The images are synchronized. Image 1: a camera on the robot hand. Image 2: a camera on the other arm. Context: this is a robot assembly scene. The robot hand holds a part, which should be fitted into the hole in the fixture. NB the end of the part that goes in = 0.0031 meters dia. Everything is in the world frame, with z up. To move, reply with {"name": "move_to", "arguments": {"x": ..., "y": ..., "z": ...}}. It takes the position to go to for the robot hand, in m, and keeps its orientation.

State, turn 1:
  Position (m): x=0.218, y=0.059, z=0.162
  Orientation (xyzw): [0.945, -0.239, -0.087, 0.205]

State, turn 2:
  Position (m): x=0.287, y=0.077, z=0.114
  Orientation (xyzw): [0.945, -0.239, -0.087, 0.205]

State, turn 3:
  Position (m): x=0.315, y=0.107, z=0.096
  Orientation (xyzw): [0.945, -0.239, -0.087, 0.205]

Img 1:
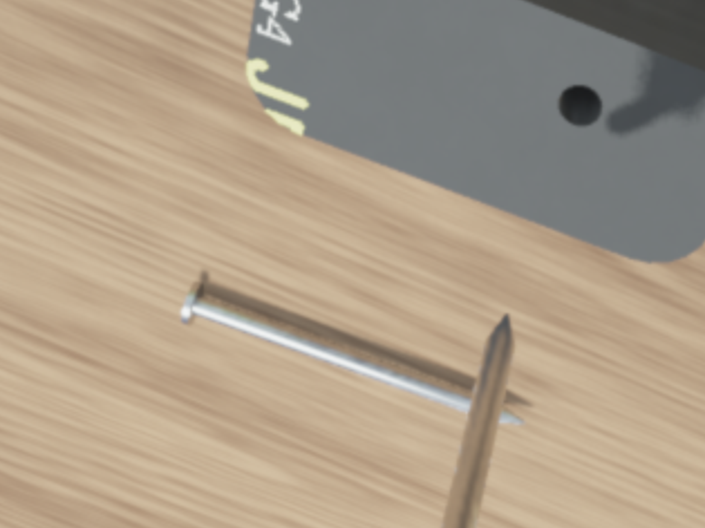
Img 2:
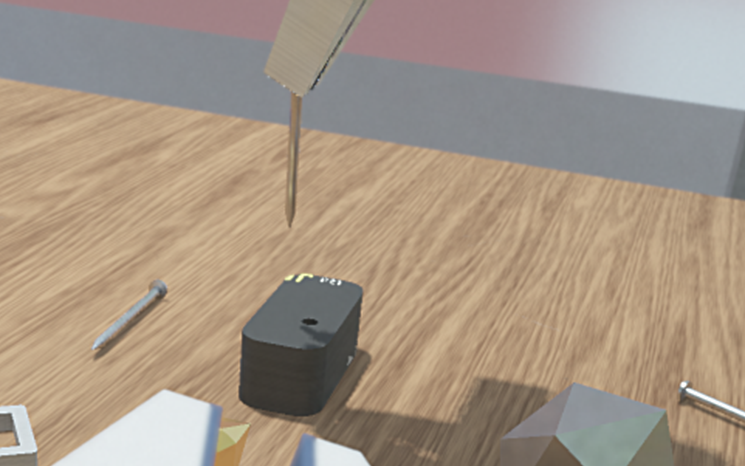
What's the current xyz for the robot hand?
x=0.315, y=0.107, z=0.096

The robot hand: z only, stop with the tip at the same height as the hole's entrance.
{"name": "move_to", "arguments": {"x": 0.315, "y": 0.107, "z": 0.069}}

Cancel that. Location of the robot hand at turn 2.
x=0.287, y=0.077, z=0.114
